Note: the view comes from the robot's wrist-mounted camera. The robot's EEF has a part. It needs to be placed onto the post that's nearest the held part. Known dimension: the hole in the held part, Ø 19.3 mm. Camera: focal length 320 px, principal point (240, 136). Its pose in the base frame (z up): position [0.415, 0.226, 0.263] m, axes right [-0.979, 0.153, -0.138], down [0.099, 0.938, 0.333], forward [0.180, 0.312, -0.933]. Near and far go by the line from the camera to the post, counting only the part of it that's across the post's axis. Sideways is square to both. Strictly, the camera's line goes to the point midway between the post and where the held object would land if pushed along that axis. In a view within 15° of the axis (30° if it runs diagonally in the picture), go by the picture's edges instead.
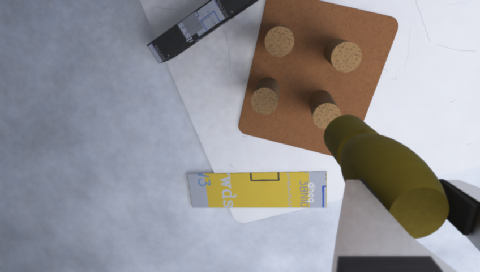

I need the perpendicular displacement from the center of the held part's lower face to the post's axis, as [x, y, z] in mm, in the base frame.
[4.6, 2.5, 0.0]
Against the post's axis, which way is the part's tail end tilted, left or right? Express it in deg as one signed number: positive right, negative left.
7
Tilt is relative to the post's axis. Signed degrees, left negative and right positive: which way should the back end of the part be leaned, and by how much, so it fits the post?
-7°
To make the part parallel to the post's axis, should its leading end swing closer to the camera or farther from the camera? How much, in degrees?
4° farther
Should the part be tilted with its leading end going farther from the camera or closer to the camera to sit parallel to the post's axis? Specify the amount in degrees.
4° farther
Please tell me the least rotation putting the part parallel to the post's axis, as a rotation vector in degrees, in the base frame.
[1, 8, 0]
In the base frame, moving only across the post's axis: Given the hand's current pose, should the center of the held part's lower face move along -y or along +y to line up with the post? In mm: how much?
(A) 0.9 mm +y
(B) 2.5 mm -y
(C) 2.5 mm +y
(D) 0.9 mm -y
C
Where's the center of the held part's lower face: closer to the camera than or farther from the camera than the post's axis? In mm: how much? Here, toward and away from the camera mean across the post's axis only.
0.8 mm closer
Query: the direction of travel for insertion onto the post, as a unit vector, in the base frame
[0.00, 0.00, -1.00]
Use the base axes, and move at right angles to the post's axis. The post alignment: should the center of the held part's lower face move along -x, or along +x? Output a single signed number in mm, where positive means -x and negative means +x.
-4.6
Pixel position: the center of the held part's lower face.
(345, 135)
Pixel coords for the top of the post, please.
(326, 116)
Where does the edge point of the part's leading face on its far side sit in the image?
(353, 152)
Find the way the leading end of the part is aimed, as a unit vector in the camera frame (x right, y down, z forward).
[0.00, -0.34, 0.94]
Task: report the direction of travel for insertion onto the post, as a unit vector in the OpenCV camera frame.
[0.14, -0.33, 0.93]
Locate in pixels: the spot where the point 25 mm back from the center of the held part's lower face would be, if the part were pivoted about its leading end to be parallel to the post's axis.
(354, 153)
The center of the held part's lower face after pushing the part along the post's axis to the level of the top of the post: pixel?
(333, 112)
